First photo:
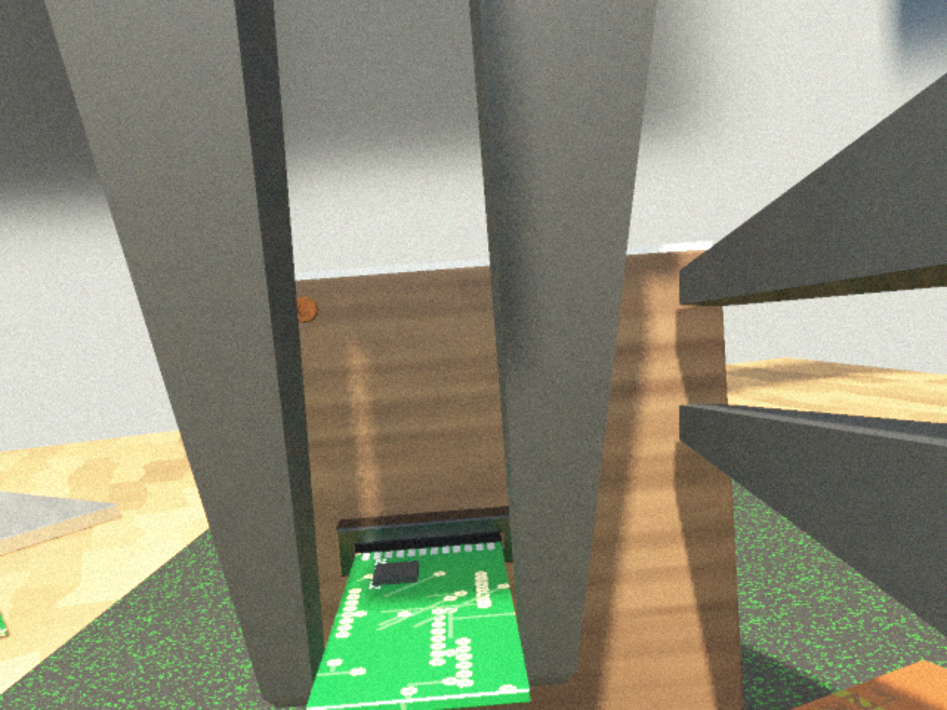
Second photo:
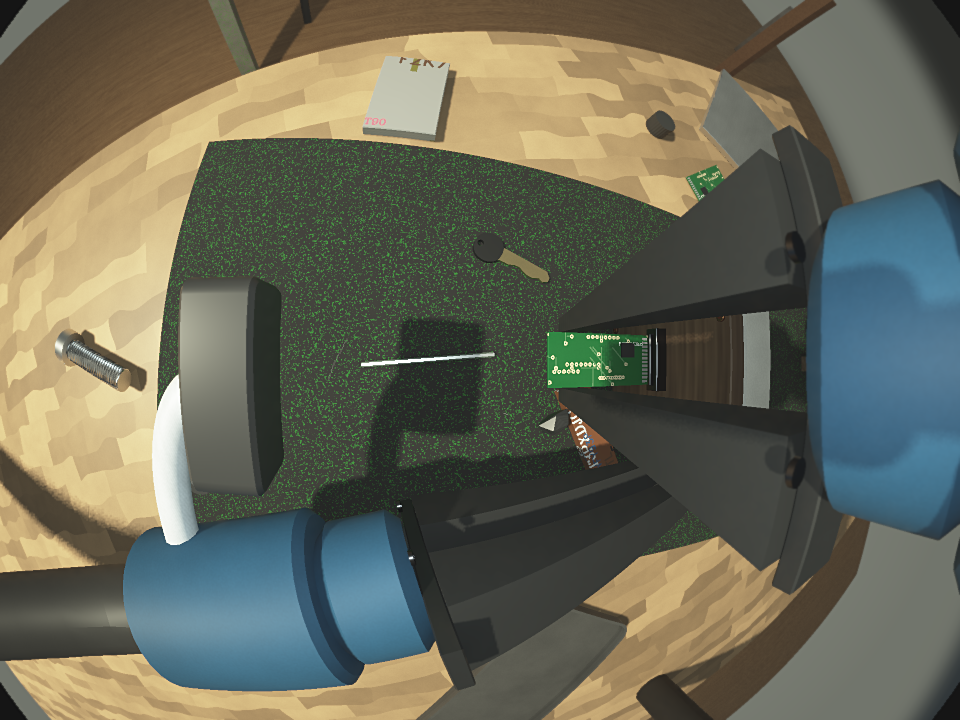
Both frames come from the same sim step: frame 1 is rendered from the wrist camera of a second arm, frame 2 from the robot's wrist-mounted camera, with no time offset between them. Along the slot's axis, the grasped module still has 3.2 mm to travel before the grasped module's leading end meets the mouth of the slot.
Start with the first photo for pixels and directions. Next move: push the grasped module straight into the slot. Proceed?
Yes. It's lined up and straight, so push it straight in.
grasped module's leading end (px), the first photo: [428, 552]
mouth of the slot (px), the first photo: [428, 546]
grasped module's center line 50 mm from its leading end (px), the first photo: [420, 673]
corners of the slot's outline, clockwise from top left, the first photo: [354, 545], [501, 533], [502, 546], [355, 559]
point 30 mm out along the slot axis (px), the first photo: [424, 605]
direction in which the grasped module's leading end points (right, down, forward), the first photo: [-0.03, -0.09, 1.00]
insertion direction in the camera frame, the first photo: [-0.03, -0.09, 1.00]
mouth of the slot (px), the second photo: [651, 359]
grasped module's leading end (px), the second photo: [646, 359]
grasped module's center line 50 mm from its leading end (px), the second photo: [564, 359]
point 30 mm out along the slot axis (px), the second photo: [605, 359]
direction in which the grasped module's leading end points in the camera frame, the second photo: [0.98, 0.00, 0.22]
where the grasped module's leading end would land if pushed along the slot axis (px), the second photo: [651, 359]
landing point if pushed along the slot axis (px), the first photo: [429, 546]
